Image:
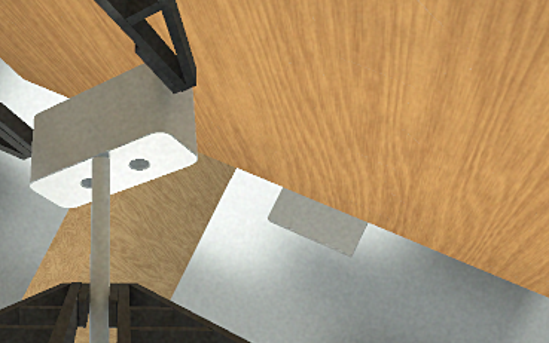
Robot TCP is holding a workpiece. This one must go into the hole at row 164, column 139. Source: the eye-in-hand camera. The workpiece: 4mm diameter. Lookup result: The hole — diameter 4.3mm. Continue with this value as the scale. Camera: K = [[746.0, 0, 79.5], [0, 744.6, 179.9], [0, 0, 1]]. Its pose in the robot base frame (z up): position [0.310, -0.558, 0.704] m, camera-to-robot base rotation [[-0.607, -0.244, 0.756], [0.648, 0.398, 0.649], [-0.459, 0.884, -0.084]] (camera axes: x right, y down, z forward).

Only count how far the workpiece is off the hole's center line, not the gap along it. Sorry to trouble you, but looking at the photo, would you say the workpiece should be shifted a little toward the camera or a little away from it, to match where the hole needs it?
away
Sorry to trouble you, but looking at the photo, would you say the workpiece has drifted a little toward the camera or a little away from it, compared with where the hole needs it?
toward
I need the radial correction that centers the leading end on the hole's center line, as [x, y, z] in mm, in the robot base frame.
[-4.1, 7.1, -2.9]
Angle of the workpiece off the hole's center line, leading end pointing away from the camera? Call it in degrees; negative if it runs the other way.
-6
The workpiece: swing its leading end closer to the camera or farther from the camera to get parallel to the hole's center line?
Farther
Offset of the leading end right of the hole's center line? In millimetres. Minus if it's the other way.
-8.3
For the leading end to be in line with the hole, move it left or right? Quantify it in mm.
Right, 8.3 mm
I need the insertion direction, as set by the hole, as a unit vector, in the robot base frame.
[0.58, 0.00, -0.81]
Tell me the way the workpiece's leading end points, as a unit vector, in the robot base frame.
[0.53, -0.07, -0.85]
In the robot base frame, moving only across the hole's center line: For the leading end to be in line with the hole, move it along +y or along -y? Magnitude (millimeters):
+y, 7.1 mm
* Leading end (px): (101, 160)
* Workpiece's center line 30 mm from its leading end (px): (99, 295)
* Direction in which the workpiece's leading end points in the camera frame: [0.02, -0.91, 0.42]
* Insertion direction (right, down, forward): [0.02, -0.86, 0.51]
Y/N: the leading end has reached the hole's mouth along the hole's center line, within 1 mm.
Yes
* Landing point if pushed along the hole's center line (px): (101, 158)
